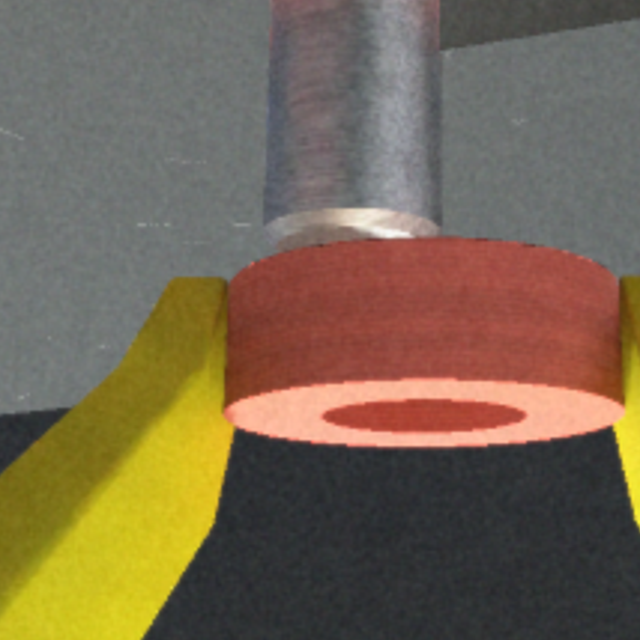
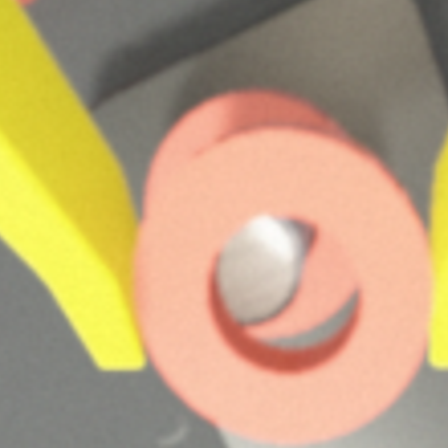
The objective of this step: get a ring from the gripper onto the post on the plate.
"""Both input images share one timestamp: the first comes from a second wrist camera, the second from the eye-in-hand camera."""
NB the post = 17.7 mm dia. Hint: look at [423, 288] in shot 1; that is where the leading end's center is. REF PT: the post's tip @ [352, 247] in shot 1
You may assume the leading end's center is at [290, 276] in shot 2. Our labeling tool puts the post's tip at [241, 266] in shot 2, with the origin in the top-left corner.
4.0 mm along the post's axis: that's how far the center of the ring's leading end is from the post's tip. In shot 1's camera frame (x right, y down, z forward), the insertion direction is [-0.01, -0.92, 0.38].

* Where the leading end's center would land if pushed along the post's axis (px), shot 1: [423, 248]
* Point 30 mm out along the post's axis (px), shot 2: [216, 321]
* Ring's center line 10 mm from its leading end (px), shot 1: [424, 391]
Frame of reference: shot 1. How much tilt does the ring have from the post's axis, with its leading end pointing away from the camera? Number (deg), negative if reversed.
0.0
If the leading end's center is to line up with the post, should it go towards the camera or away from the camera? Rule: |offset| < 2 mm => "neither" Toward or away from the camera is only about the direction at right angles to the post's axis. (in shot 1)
neither
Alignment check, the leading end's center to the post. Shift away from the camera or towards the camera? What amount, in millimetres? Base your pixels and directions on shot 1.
0 mm
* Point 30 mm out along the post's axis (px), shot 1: [348, 567]
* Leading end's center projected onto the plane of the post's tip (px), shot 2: [291, 270]
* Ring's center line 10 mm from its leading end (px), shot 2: [285, 293]
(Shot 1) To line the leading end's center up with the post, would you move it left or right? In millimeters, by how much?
Left, 7 mm
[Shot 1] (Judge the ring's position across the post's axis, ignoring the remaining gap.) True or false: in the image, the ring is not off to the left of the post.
True
